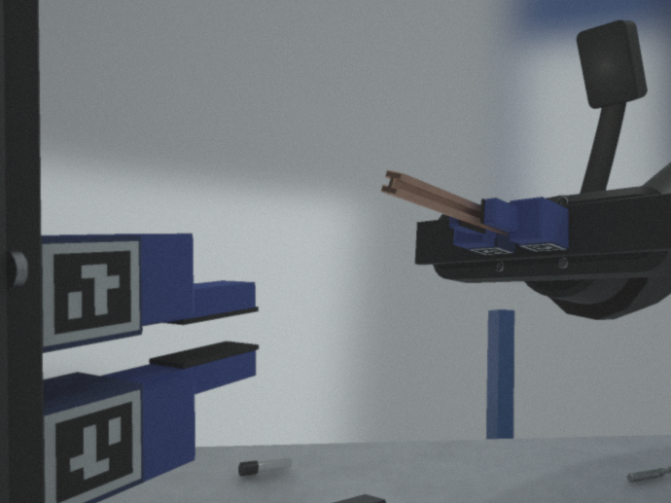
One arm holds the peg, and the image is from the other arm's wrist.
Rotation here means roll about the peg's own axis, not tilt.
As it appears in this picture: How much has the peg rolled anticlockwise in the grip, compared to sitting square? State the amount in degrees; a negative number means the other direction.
-17.3
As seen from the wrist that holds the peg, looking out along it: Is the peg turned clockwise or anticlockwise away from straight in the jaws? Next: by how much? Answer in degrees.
17.3° anticlockwise
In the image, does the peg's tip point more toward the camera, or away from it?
toward
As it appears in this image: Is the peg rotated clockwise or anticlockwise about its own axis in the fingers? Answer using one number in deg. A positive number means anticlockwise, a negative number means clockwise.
-17.3
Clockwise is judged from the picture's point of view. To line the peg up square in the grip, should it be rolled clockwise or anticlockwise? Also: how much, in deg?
17.3° anticlockwise
